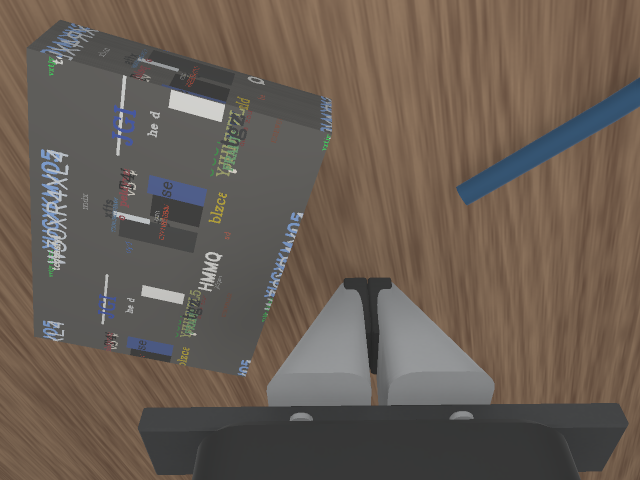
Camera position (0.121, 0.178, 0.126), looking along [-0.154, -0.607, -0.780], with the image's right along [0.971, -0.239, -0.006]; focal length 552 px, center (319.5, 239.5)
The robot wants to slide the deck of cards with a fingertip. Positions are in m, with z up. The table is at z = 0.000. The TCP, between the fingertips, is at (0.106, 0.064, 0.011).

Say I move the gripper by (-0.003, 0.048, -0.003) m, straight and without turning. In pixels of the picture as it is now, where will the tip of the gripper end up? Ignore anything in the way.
(316, 157)

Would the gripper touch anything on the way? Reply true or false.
true

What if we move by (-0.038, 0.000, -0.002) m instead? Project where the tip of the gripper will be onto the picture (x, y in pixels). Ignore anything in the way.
(244, 313)

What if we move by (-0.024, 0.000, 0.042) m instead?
(276, 439)

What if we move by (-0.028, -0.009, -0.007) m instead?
(285, 315)

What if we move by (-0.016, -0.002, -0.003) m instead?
(315, 306)
